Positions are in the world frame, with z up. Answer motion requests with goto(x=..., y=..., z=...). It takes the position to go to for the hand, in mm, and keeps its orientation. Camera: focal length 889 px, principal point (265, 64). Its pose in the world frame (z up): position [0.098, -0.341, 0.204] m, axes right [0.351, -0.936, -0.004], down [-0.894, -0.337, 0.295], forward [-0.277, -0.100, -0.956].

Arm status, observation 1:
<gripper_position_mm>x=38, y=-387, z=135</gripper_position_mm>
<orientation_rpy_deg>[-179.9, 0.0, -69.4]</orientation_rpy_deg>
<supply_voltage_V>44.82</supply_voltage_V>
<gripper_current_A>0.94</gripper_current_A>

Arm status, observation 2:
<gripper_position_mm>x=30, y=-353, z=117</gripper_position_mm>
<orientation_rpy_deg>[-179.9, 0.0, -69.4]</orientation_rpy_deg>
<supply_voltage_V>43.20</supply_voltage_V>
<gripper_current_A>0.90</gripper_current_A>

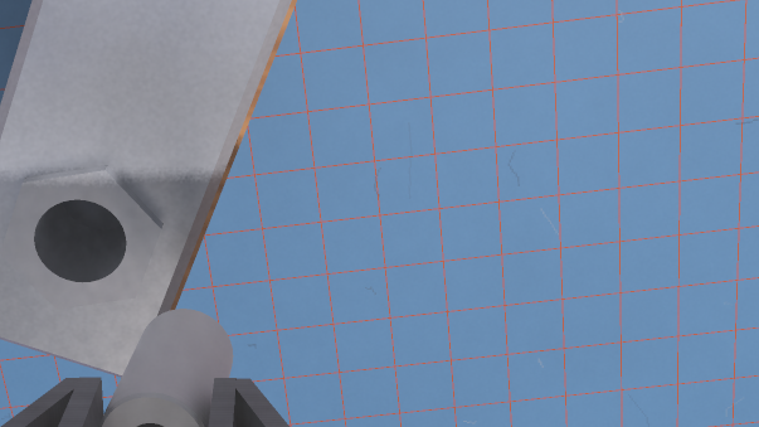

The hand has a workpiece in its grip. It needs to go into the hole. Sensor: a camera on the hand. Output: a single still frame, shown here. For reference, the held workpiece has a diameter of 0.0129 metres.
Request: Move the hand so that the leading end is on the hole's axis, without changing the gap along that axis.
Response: goto(x=34, y=-334, z=117)
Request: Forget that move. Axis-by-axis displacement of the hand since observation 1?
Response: x=-8, y=34, z=-18
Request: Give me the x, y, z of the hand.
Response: x=30, y=-353, z=117
